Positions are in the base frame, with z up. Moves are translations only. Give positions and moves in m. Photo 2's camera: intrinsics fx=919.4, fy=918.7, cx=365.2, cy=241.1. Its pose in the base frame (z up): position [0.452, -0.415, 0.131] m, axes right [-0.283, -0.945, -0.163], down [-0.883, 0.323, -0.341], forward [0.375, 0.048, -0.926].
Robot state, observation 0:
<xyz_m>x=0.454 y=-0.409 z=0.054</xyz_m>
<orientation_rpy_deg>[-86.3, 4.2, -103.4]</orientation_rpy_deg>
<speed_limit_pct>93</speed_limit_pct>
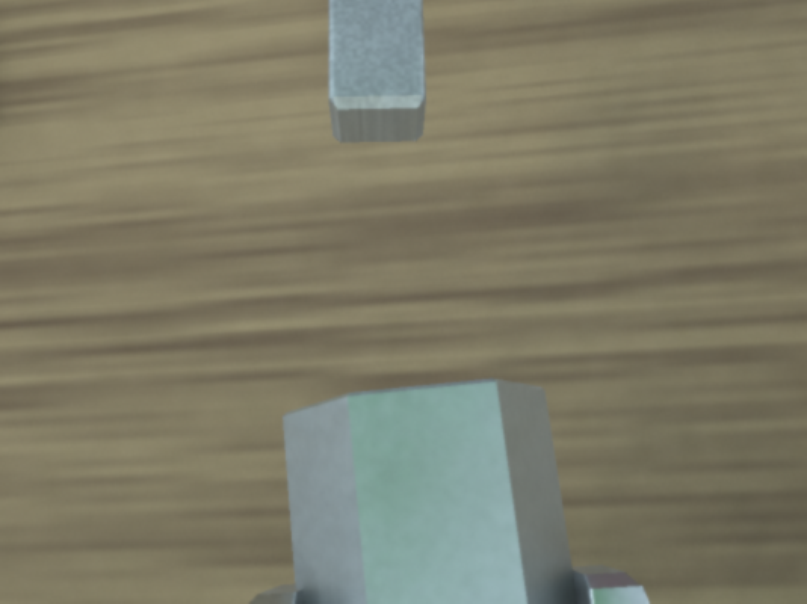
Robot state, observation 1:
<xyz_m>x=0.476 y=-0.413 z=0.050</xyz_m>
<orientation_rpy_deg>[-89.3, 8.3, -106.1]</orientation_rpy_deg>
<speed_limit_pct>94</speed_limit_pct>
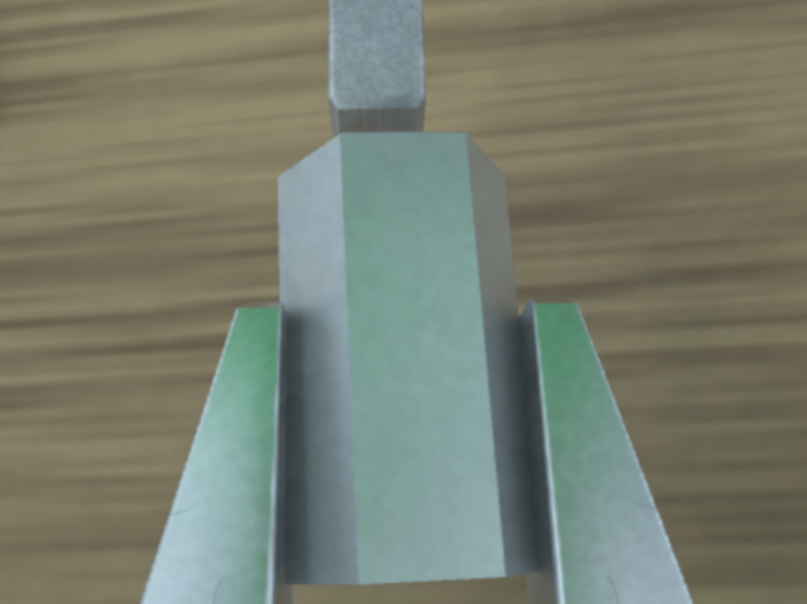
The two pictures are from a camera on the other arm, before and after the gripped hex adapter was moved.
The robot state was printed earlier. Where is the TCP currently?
x=0.476 y=-0.413 z=0.050

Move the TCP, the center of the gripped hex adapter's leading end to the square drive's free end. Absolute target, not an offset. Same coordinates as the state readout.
x=0.482 y=-0.413 z=0.048

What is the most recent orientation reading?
[-89.3, 8.3, -106.1]

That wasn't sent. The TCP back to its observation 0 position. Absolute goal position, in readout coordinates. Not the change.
x=0.454 y=-0.409 z=0.054
